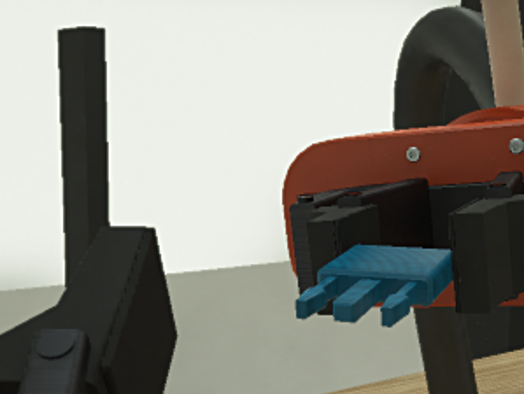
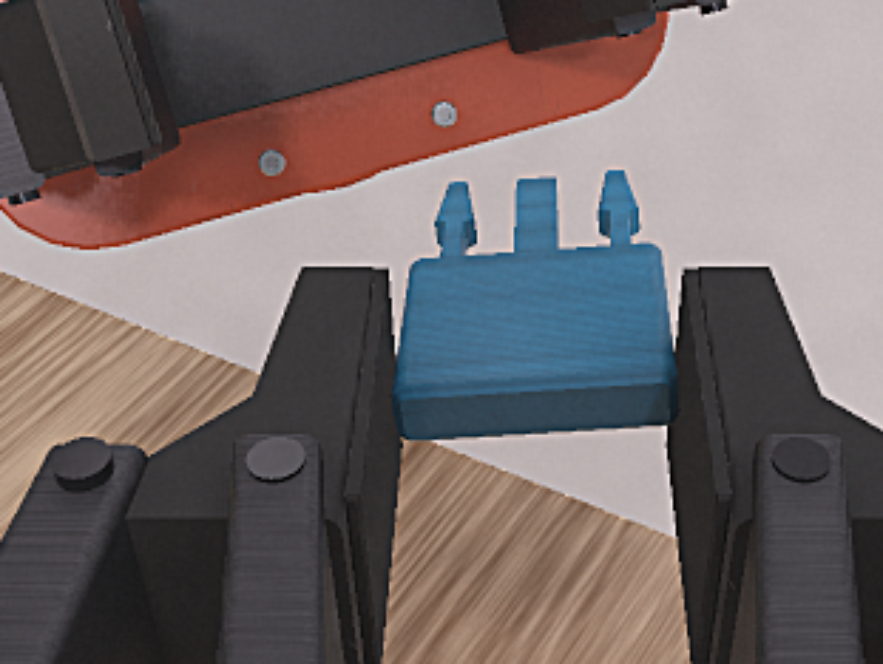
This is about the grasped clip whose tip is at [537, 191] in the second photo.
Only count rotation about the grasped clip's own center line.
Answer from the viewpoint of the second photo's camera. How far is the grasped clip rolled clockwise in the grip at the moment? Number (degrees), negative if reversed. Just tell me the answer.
-5
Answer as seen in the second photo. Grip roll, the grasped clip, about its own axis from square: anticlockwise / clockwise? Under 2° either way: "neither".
Anticlockwise
